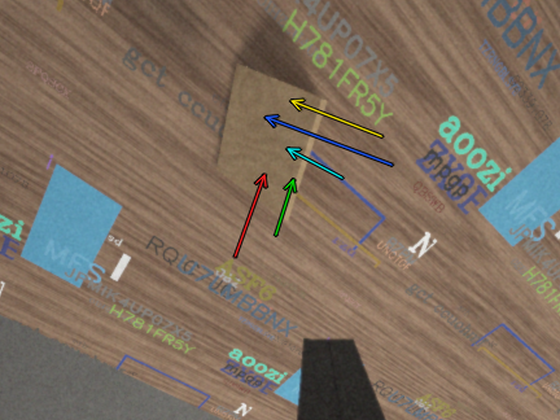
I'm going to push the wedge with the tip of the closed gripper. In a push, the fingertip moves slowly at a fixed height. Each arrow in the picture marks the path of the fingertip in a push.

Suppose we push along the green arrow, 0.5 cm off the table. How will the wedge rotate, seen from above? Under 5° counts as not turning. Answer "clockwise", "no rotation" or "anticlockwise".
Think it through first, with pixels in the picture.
The push goes from (275, 235) to (293, 180).
In the picture, it goes mostly up.
The center of mass is at (275, 143). Projected to the push's height, it's at (276, 139).
The push's line passes right of the center of mass.
Pushing up, right of the center of mass, turns it counterclockwise.
Answer: anticlockwise
